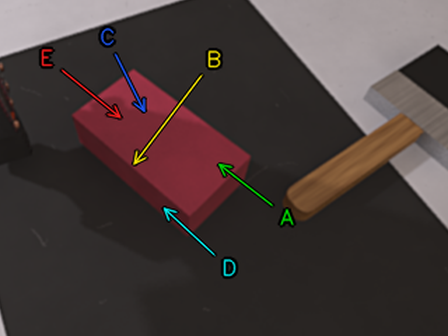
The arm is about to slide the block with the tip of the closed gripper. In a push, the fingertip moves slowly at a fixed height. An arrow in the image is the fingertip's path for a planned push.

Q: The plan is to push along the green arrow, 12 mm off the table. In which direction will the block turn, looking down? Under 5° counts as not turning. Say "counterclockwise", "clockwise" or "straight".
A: counterclockwise
